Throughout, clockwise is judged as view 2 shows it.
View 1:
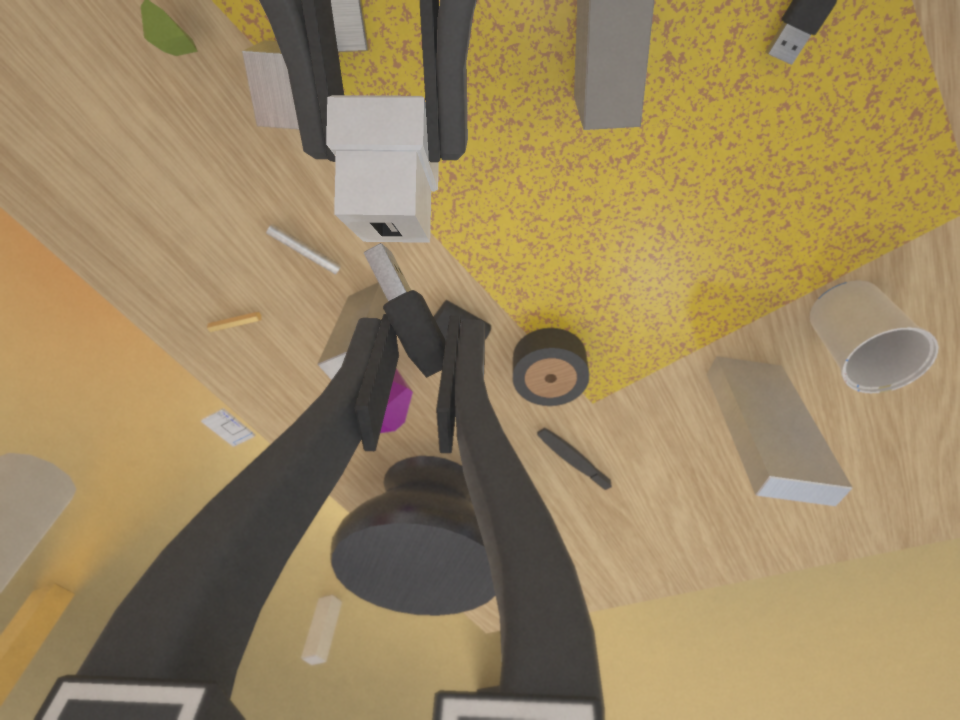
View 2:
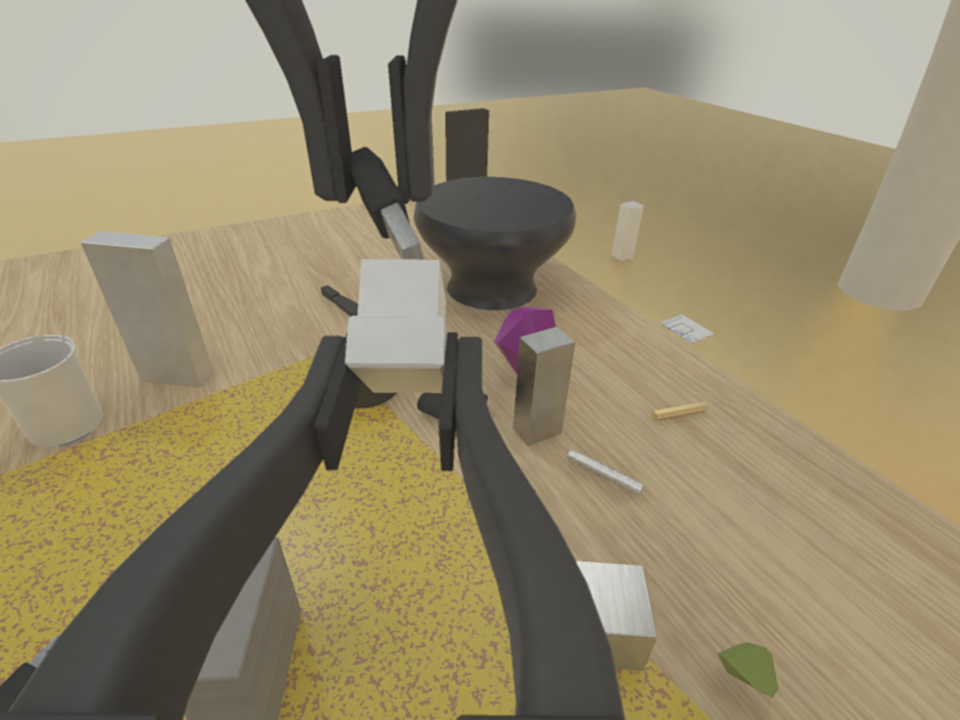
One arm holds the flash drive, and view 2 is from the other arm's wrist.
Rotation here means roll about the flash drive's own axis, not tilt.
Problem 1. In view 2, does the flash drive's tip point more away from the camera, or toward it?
toward
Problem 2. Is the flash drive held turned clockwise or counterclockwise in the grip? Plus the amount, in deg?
1° counterclockwise
